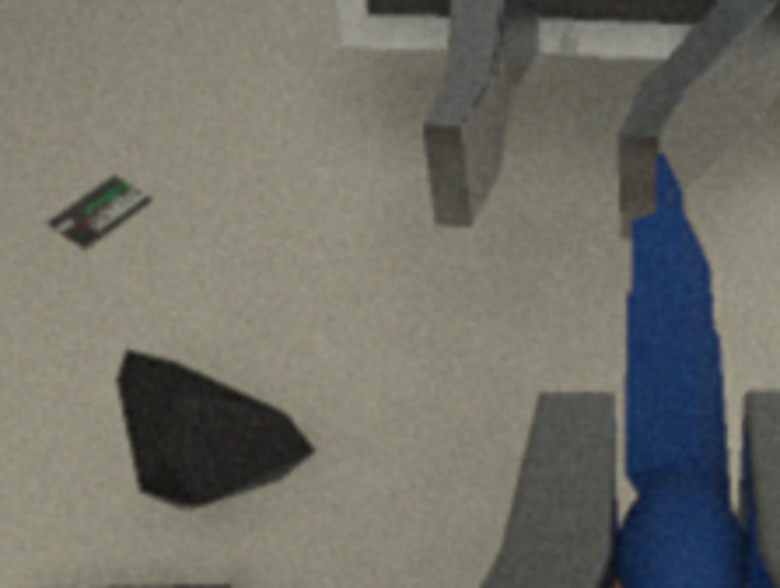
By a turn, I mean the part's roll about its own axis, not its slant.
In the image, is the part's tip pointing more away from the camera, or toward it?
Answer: Away

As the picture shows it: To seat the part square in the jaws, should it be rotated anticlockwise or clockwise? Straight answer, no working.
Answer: Clockwise

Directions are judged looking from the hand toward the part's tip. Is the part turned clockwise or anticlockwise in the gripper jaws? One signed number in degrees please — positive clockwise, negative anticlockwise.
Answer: -22
